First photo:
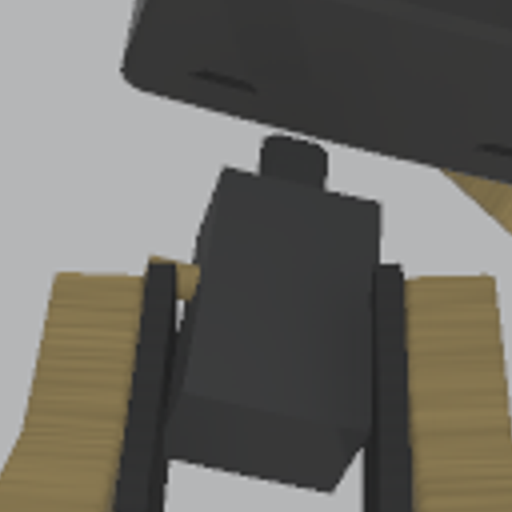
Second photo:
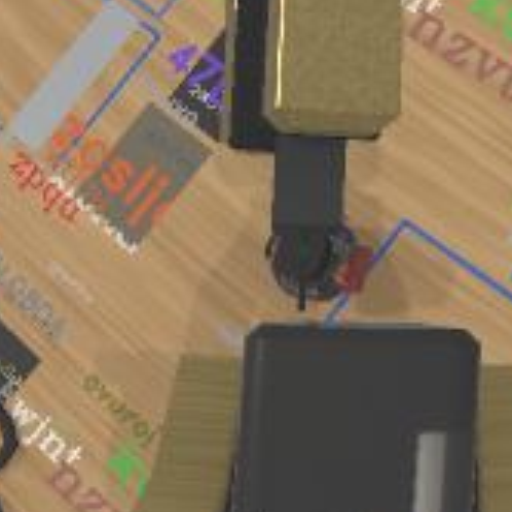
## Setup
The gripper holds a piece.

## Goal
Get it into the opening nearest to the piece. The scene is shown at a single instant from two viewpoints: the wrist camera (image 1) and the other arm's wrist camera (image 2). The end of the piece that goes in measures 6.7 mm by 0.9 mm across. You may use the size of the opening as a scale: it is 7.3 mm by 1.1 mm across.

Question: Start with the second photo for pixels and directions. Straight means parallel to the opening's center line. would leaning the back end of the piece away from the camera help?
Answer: no
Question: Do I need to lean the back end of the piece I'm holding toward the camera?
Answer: Yes.
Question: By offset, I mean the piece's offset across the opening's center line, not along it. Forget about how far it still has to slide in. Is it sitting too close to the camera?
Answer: Yes
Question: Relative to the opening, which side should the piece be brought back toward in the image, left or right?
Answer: Right
